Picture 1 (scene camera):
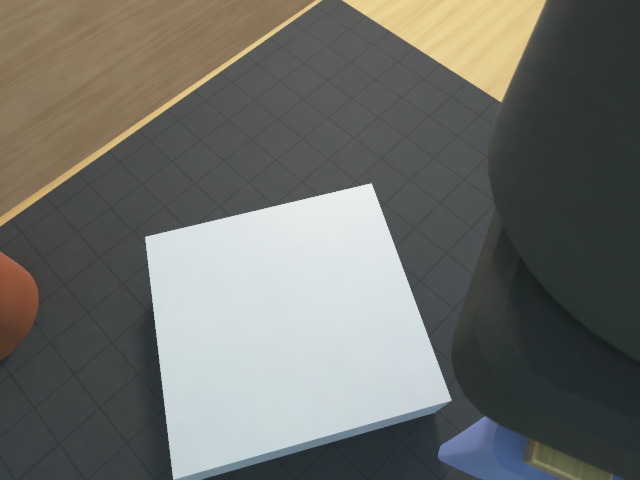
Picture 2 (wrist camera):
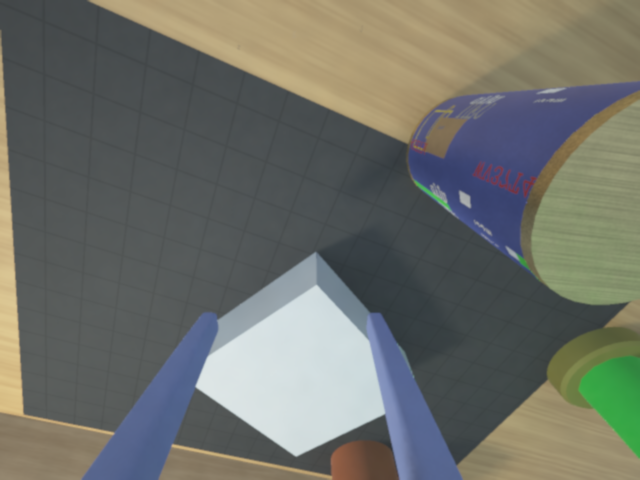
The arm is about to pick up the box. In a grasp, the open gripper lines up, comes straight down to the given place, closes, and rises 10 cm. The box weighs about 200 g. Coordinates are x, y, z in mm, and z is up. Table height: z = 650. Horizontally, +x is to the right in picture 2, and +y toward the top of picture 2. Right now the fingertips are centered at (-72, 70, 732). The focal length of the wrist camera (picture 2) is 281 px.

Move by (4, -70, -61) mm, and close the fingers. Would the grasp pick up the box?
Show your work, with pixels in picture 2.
Open fingertips: (259, 336) and (353, 336)
Their height above the table: 20 mm
Way in: a finger hits the box at (358, 356).
Answer: No.

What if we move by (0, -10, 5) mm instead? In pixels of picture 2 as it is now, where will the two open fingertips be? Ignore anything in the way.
(217, 342) and (367, 342)

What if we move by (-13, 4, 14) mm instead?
(179, 335) and (345, 335)
